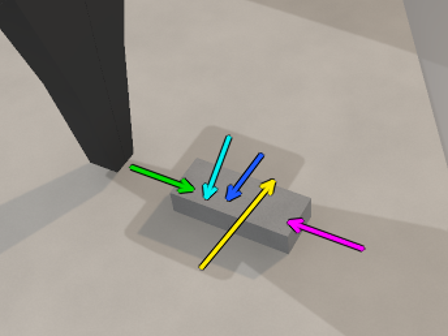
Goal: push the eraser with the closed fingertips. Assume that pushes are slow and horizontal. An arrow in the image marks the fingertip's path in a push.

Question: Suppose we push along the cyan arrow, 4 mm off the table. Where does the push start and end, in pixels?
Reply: From (228, 137) to (206, 196)

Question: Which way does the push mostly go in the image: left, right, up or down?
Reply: down

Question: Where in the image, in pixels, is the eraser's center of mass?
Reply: (241, 204)

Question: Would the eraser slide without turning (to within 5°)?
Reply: No
